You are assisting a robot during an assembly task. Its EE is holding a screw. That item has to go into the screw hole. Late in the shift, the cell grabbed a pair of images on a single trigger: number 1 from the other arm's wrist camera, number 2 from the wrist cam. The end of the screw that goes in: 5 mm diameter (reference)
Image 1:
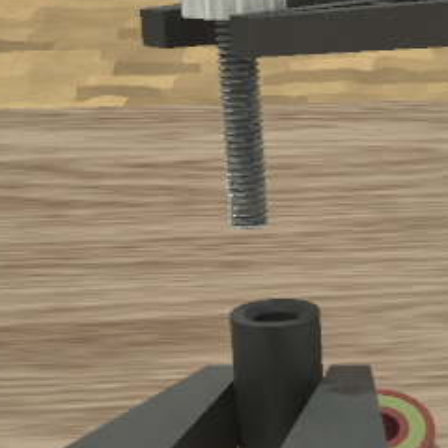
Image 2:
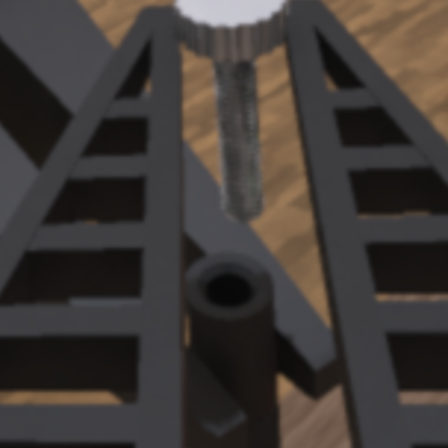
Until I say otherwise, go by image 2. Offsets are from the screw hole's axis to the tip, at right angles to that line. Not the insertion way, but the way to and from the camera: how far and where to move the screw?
1.1 mm closer to the camera
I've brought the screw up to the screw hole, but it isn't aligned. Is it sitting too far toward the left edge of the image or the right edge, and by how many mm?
The right edge, 2.4 mm
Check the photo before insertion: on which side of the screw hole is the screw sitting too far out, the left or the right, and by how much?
The right, 2.4 mm
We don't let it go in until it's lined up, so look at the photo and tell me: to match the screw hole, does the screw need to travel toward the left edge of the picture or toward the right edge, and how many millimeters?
Toward the left edge, 2.4 mm
